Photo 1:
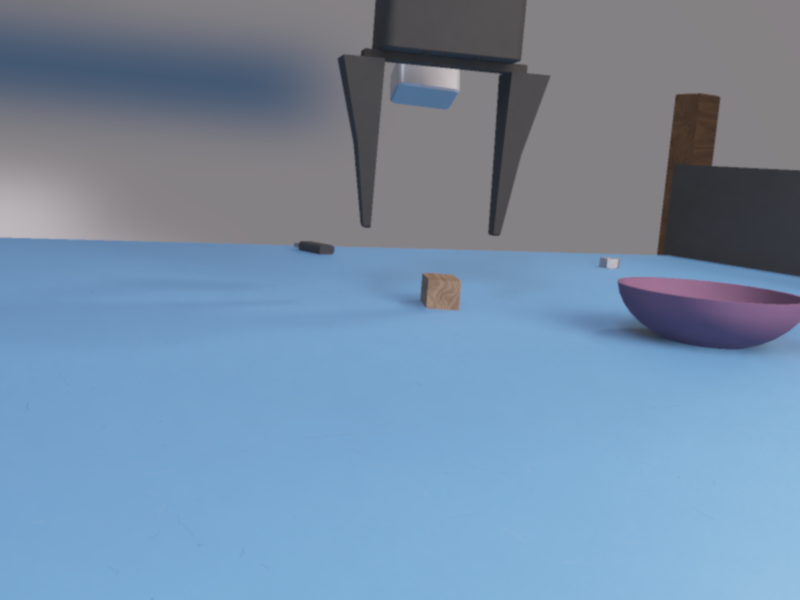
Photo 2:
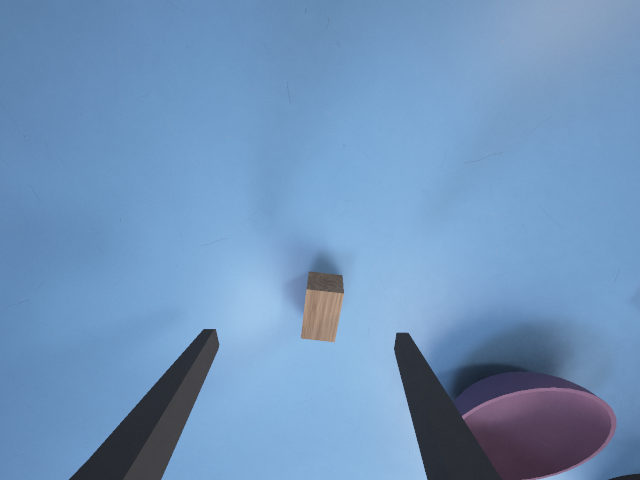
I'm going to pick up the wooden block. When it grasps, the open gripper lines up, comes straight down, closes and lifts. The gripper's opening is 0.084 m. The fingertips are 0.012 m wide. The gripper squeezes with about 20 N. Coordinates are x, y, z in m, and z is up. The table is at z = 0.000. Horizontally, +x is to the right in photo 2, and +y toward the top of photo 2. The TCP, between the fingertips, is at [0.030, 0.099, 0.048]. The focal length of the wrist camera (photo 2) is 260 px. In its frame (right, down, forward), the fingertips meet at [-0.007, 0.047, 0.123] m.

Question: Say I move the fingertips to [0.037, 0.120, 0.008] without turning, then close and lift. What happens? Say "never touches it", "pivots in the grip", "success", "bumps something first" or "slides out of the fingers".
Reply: never touches it

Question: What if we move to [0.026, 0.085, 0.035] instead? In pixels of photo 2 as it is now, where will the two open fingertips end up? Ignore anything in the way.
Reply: [223, 338] and [378, 341]
